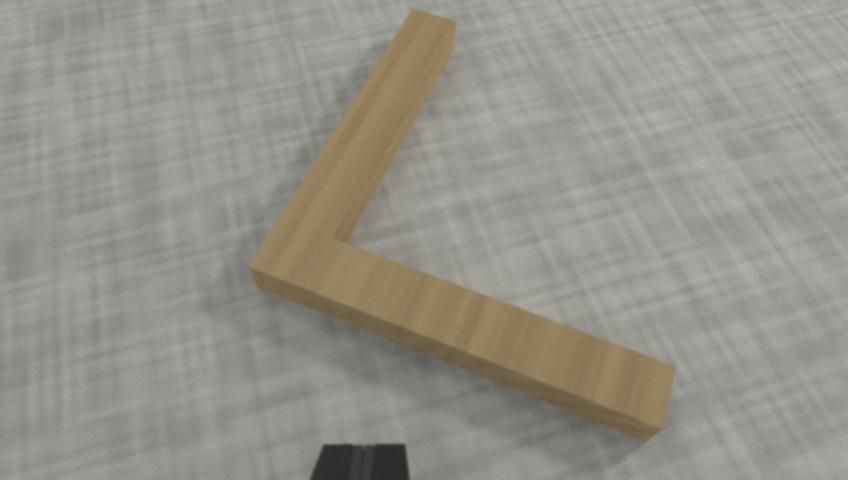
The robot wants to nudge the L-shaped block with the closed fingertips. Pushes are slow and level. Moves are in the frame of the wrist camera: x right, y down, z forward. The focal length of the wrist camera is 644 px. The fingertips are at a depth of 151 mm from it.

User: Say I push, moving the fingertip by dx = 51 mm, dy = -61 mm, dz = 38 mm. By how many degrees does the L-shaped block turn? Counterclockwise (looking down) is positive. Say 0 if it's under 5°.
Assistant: 38

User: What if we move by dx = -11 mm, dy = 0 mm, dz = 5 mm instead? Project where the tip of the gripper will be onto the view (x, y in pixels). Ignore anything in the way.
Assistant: [319, 462]
